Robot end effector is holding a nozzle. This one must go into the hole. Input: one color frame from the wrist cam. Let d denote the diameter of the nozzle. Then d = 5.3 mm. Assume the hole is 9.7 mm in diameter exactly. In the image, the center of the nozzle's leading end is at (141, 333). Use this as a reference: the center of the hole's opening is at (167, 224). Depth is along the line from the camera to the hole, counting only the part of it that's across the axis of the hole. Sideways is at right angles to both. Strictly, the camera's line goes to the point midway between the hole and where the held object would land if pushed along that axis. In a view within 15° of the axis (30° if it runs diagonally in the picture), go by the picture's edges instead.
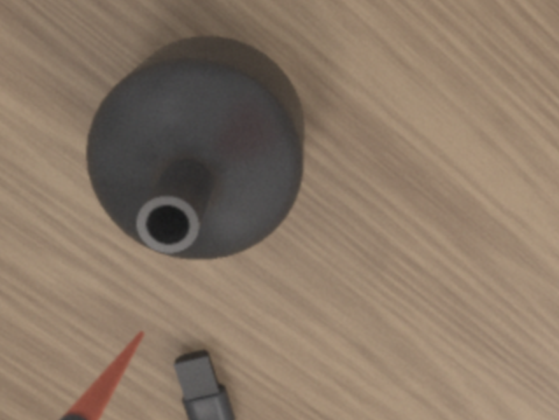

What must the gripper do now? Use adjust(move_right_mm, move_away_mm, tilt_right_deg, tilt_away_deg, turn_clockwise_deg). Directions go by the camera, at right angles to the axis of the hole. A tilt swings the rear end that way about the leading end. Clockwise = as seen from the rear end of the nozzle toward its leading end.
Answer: adjust(-3.8, -9.9, 7, -4, 0)
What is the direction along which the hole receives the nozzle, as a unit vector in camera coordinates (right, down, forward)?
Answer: [-0.17, -0.31, 0.94]
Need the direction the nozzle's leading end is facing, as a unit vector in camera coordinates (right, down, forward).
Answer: [-0.04, -0.32, 0.95]
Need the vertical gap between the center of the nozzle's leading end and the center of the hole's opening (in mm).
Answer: 35.4
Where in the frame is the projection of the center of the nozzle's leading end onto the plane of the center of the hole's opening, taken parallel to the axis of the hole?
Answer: (168, 268)
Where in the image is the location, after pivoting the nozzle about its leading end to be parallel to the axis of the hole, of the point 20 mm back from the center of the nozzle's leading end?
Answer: (122, 381)
